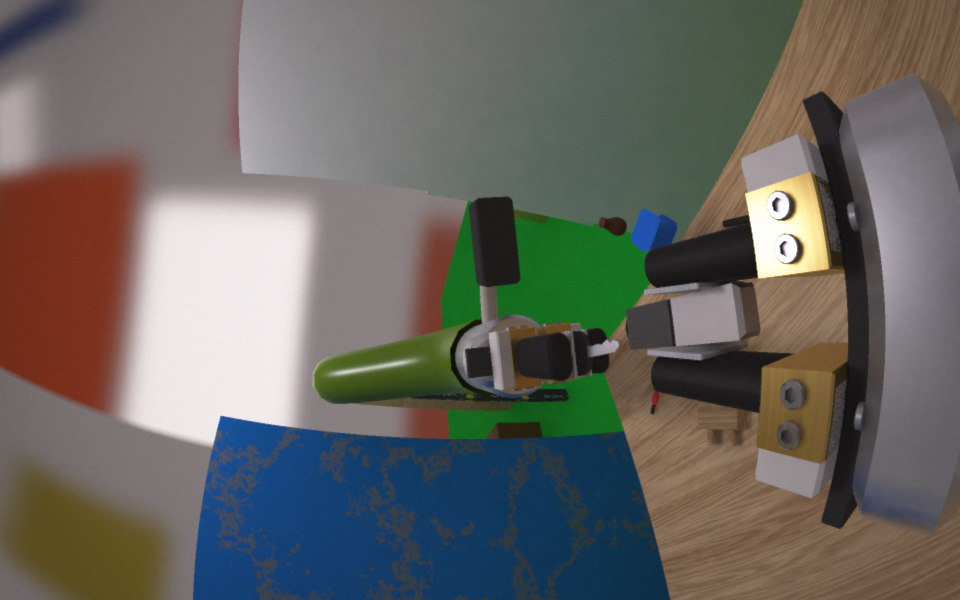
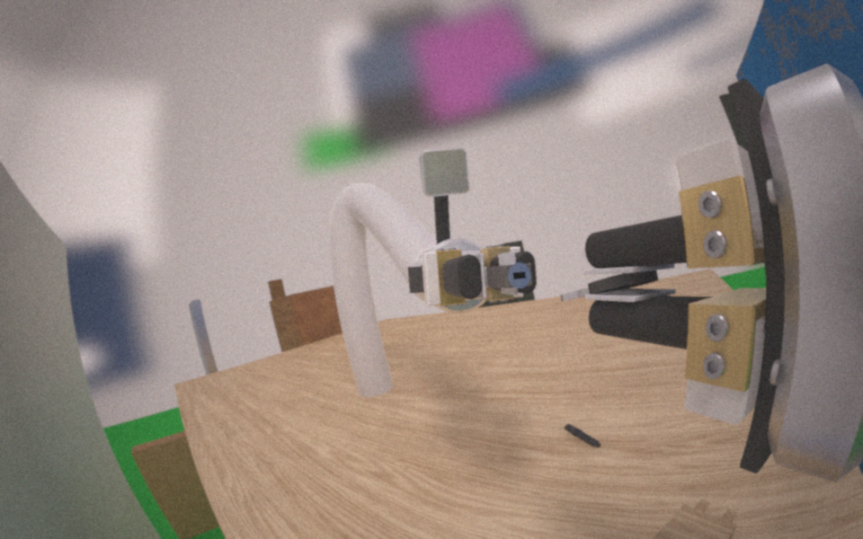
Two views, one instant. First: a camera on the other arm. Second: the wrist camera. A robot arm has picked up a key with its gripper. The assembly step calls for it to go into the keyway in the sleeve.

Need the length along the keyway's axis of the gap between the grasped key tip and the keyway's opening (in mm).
26 mm

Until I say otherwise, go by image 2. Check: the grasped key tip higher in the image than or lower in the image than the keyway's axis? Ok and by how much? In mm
lower, 10 mm

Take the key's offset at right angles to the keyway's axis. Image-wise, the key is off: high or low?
Low

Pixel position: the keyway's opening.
[519, 275]

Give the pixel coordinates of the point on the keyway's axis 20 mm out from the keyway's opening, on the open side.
[542, 274]

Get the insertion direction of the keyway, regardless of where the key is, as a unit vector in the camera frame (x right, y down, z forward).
[-0.24, 0.04, 0.97]

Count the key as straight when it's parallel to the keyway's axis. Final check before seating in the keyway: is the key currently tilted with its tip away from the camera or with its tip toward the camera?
It is tilted with its tip 4° toward the camera.

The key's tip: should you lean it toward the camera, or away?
away

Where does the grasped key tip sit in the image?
[562, 298]

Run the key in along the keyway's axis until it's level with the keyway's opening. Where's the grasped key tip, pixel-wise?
[530, 295]

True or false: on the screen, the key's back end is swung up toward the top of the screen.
True

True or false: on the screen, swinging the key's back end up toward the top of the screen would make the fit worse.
True

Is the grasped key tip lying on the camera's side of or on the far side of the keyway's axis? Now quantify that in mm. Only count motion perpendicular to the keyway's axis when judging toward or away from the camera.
far side, 6 mm

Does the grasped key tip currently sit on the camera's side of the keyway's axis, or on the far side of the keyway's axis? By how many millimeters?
far side, 6 mm

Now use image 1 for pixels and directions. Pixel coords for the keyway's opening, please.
[638, 328]

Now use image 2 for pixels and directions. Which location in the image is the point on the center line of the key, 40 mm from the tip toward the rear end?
[640, 277]

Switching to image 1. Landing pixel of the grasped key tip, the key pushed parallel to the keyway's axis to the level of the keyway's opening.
[660, 339]

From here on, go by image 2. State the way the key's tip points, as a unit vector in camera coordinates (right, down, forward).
[-0.32, 0.23, 0.92]

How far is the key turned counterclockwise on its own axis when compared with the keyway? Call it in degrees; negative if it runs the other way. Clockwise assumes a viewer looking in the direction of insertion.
-1

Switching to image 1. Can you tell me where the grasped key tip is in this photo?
[620, 343]

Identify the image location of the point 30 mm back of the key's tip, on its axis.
[577, 353]
